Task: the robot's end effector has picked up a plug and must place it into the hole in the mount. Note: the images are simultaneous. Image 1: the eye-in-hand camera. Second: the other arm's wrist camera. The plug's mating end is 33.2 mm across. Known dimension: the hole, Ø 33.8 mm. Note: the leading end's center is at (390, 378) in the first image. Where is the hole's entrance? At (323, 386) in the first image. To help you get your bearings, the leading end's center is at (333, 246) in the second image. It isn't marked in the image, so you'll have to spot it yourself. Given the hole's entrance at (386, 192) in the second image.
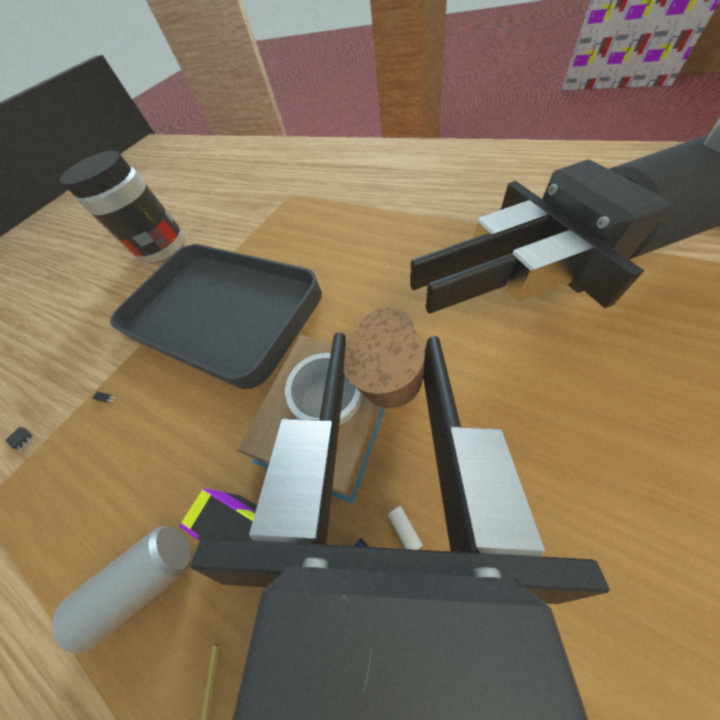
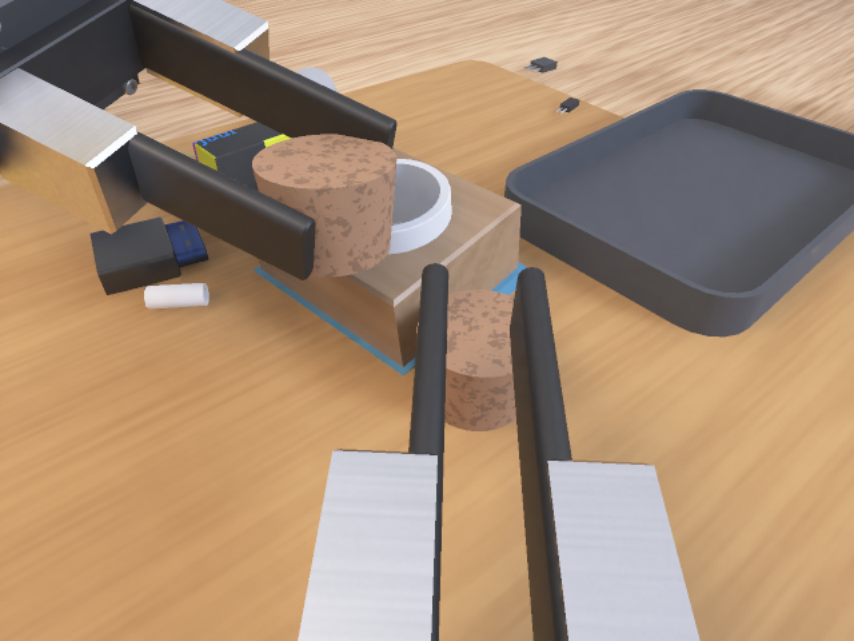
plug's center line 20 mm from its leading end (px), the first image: (383, 359)
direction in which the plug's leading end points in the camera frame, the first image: [0.25, 0.47, 0.85]
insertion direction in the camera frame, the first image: [0.06, 0.47, 0.88]
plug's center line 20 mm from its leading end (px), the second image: (327, 176)
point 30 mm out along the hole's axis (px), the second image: (374, 102)
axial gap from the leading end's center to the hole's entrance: 6 mm
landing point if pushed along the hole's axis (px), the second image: (337, 263)
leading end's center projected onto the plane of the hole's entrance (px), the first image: (390, 383)
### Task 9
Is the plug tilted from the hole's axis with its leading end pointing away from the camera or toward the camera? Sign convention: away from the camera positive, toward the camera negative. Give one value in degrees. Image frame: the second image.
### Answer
-9.3
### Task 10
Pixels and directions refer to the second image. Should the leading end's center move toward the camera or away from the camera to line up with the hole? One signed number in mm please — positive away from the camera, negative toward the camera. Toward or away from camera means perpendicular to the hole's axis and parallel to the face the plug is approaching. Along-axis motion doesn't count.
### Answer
30
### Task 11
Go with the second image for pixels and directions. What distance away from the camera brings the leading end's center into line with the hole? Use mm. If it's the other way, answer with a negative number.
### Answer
30
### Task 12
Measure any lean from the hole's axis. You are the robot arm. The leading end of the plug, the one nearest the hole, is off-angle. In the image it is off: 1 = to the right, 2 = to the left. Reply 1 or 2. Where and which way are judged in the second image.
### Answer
2
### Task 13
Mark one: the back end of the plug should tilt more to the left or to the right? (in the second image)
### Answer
left
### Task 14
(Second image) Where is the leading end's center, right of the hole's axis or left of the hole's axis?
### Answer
left
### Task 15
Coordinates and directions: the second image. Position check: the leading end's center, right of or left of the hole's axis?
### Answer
left
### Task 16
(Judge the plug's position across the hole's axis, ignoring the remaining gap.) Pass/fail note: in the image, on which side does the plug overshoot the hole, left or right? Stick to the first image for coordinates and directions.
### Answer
Right
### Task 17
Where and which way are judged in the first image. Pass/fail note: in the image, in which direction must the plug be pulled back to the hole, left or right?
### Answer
Left
